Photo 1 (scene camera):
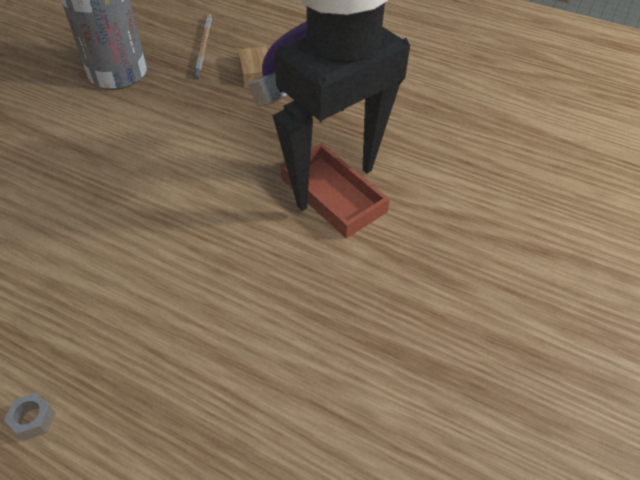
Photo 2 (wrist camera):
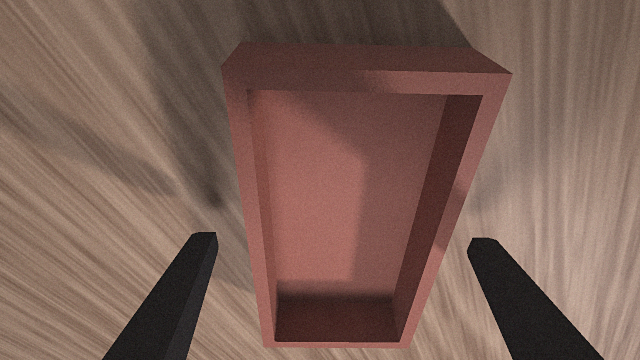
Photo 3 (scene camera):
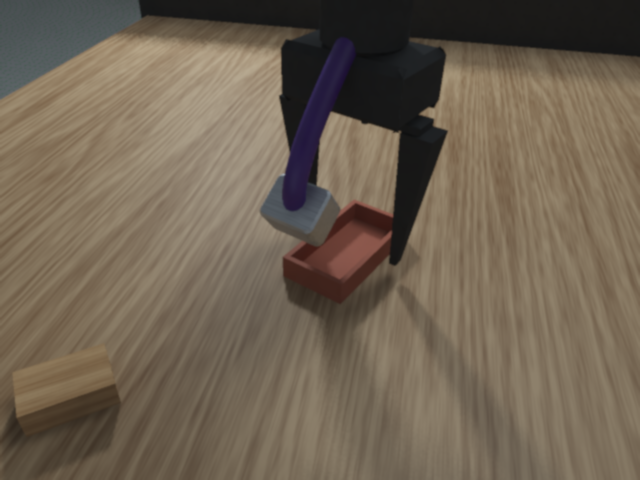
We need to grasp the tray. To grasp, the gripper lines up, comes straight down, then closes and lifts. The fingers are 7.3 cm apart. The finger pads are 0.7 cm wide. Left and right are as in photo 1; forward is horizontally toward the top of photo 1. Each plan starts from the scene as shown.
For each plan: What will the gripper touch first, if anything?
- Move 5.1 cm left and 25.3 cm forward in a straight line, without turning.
The tray
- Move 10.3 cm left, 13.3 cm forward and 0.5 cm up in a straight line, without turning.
Nothing
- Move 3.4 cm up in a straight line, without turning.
Nothing
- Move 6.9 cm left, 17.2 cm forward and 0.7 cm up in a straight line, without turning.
The tray
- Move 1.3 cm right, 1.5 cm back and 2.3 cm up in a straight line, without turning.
Nothing
